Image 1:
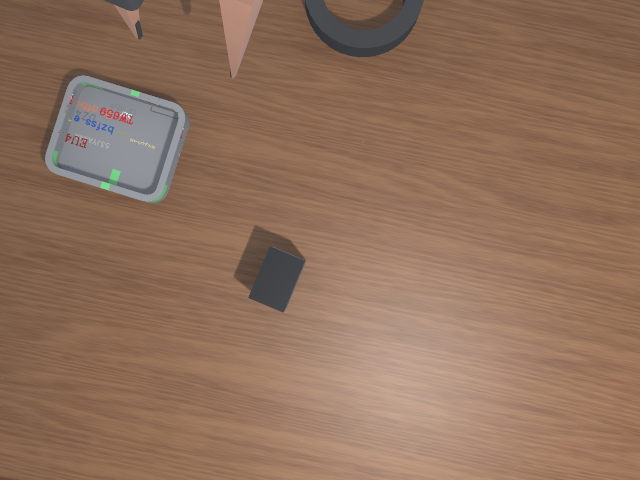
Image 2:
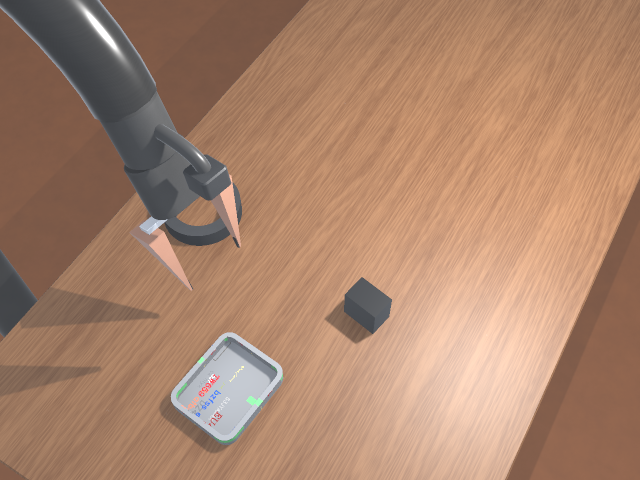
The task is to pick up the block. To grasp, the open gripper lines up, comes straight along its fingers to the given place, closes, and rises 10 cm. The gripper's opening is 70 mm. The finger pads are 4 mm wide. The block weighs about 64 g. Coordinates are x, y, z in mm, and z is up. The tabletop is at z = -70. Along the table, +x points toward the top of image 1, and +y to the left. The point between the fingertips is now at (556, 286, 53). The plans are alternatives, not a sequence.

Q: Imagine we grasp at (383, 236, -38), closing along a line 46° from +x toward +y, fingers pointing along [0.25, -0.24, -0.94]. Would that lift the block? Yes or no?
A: Yes

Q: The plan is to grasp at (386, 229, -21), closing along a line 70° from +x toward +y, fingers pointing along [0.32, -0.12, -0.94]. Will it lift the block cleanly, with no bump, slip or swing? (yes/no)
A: no

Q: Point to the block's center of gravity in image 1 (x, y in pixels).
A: (278, 278)

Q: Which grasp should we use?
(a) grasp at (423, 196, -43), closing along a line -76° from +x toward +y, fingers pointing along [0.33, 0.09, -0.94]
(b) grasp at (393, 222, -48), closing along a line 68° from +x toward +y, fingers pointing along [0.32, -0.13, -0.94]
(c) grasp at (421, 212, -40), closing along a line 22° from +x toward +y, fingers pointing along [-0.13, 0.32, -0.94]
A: (b)

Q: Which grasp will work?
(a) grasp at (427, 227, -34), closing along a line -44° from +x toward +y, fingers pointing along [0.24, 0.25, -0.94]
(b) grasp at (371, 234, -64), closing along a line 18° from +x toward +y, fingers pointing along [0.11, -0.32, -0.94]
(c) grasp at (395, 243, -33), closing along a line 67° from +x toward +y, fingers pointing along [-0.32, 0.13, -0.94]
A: (c)

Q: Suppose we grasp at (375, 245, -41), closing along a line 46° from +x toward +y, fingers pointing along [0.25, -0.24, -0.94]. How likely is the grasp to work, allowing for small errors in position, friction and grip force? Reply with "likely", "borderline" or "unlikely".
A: unlikely

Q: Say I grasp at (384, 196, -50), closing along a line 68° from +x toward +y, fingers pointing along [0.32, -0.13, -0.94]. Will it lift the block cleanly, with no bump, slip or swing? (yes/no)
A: no
